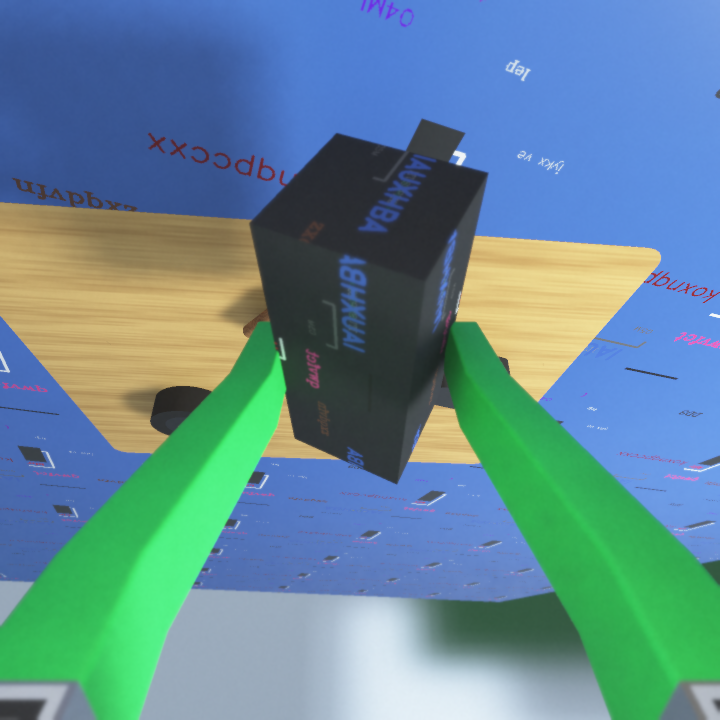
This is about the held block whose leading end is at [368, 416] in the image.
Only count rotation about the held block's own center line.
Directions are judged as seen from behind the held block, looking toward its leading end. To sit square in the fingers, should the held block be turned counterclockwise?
yes
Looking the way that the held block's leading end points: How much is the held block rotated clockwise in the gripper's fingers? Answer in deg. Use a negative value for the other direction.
+26
